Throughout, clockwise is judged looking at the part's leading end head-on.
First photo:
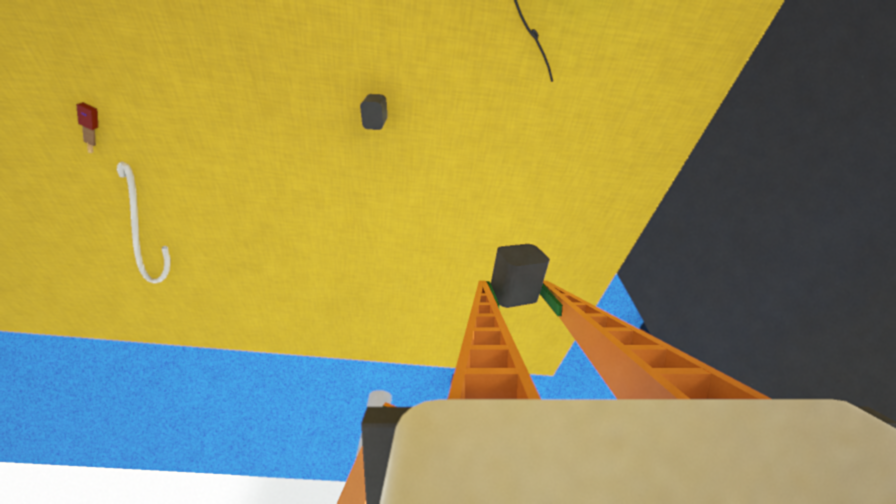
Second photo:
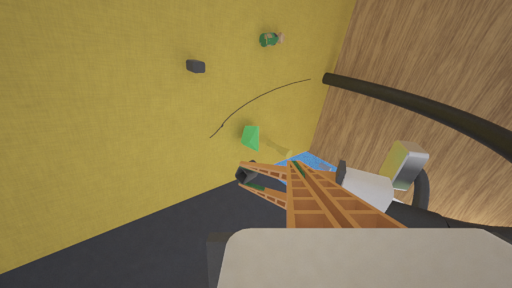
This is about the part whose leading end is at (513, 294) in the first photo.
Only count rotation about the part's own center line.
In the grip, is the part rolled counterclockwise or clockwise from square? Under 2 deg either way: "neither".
clockwise

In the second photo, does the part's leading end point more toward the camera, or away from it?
toward

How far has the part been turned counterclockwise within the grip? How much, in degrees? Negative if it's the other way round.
-19
